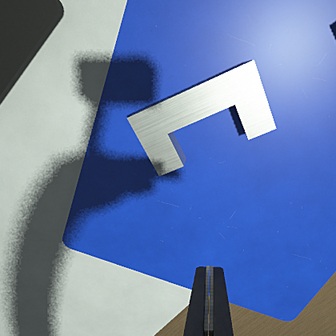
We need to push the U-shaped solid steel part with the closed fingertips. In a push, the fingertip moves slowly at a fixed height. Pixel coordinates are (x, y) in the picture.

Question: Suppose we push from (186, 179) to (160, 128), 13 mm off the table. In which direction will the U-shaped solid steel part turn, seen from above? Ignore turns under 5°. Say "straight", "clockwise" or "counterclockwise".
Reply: clockwise
